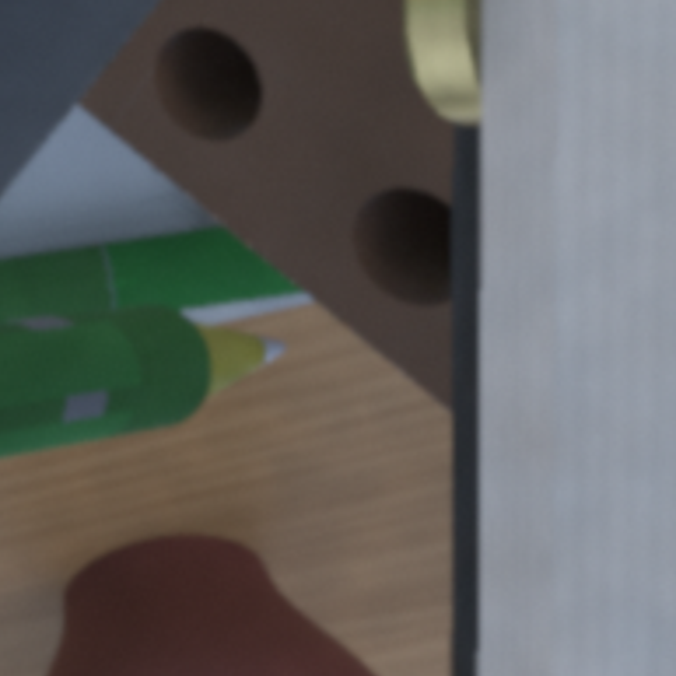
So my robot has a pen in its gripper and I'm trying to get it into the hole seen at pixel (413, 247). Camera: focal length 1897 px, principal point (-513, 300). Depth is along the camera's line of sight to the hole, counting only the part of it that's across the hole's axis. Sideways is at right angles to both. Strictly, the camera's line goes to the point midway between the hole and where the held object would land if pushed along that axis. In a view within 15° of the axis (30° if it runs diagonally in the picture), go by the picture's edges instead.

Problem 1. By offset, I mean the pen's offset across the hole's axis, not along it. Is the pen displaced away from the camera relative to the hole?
Yes
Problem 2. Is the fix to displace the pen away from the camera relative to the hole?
No
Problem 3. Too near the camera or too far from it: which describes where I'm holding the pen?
Too far from it.
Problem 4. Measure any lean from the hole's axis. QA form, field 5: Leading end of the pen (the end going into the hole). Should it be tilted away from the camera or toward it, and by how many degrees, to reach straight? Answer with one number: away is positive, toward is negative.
-13.2°
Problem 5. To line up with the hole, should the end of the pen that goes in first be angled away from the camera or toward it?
toward
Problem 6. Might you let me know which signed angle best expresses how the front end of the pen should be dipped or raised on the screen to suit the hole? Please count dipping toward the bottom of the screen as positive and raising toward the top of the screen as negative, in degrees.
-13.8°
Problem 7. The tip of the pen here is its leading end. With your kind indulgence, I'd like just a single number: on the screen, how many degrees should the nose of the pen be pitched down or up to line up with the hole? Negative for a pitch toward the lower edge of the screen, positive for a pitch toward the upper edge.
+13.8°
